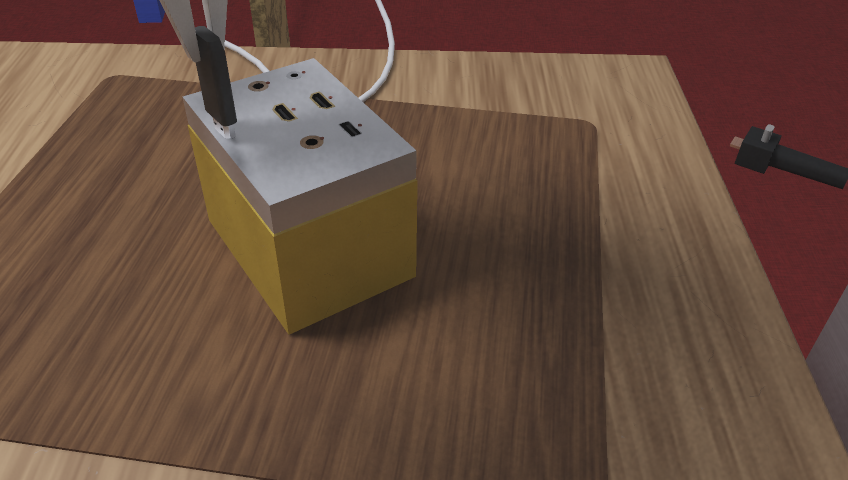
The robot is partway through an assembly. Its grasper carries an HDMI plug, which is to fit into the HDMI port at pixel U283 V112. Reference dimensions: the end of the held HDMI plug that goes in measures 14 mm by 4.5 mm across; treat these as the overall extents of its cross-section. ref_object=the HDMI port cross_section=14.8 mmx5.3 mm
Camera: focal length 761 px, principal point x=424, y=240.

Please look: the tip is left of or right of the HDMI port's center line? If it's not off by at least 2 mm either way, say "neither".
left
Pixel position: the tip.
x=224, y=132
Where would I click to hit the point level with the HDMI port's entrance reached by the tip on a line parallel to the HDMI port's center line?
x=224, y=132
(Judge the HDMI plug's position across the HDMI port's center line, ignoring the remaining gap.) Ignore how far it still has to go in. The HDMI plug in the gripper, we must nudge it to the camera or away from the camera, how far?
Away from the camera, 10.9 mm.
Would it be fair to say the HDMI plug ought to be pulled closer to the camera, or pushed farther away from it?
pushed
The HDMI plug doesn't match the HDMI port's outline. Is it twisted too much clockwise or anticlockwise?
anticlockwise
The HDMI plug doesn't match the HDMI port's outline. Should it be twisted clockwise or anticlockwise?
clockwise
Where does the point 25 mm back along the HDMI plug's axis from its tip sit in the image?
x=215, y=86
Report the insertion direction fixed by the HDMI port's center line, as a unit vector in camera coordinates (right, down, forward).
[-0.02, 0.74, 0.67]
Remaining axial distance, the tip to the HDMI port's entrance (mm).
0.2 mm
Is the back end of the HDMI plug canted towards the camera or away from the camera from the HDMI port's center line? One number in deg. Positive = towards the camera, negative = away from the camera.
0
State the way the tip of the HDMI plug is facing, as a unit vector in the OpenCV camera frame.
[-0.02, 0.74, 0.67]
